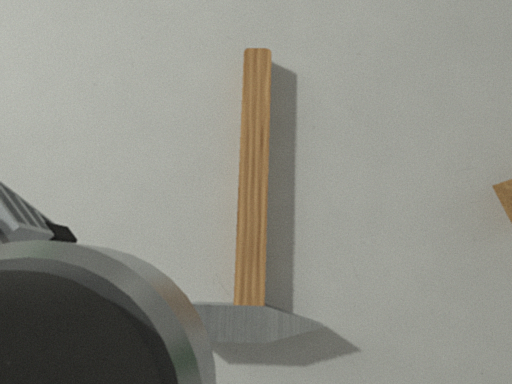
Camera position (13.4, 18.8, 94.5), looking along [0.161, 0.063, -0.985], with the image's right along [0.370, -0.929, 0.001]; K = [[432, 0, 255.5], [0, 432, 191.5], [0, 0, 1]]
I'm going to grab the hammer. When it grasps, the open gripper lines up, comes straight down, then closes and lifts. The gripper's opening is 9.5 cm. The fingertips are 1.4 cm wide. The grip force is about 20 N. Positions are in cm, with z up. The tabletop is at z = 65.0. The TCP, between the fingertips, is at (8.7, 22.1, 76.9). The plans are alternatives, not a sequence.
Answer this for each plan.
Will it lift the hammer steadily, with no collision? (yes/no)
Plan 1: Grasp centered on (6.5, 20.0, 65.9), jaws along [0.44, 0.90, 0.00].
no
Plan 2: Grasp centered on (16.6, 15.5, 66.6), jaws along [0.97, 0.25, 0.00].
no
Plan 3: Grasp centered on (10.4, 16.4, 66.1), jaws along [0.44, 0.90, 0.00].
yes
